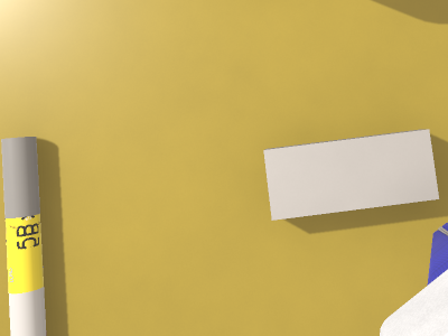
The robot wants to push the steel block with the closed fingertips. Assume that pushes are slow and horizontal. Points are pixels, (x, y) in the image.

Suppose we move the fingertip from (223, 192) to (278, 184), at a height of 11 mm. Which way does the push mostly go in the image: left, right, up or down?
right

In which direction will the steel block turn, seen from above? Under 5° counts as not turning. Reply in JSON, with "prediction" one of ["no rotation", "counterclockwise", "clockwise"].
{"prediction": "no rotation"}
